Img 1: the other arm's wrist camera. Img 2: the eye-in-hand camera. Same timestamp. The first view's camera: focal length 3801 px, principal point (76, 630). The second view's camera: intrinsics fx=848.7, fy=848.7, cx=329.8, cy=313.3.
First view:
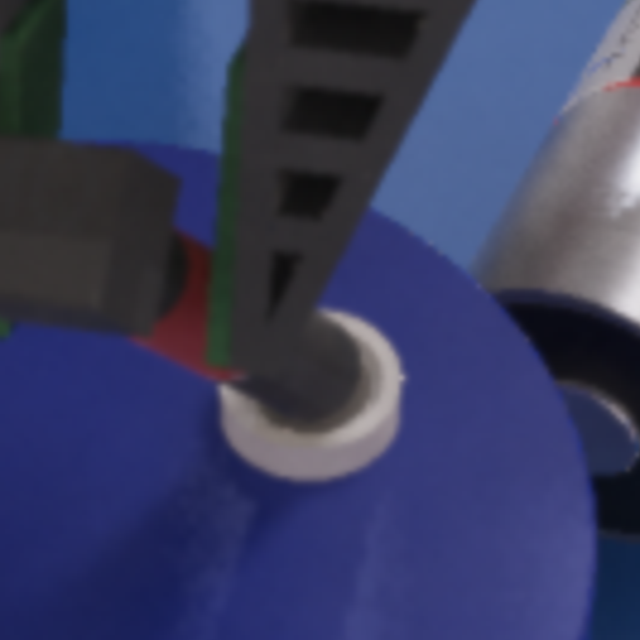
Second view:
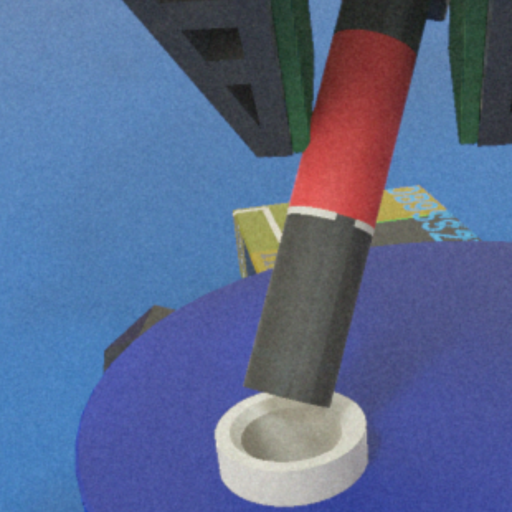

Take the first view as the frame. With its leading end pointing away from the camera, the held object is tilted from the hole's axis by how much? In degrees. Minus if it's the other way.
28
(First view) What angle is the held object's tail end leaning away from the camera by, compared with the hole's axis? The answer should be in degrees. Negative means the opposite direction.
-28
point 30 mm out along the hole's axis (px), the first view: (309, 123)
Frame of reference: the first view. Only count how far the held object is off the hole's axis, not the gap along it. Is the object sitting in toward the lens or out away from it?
in
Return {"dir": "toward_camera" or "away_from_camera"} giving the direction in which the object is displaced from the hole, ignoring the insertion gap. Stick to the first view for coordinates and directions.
{"dir": "toward_camera"}
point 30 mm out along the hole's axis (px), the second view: (259, 121)
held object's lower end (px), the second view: (286, 396)
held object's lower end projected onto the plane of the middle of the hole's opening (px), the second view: (288, 419)
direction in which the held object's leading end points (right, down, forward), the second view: [-0.24, 0.97, -0.07]
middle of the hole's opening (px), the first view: (310, 378)
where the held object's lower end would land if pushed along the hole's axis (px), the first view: (311, 389)
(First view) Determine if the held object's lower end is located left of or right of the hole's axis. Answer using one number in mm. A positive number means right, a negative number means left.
0.1
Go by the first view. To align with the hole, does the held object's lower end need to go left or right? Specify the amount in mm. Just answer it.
0.1 mm left
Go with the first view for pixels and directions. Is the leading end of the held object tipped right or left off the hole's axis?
right
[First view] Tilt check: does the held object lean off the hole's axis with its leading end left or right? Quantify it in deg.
21° right
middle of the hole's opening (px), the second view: (290, 426)
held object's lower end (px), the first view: (310, 369)
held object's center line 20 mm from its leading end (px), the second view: (335, 201)
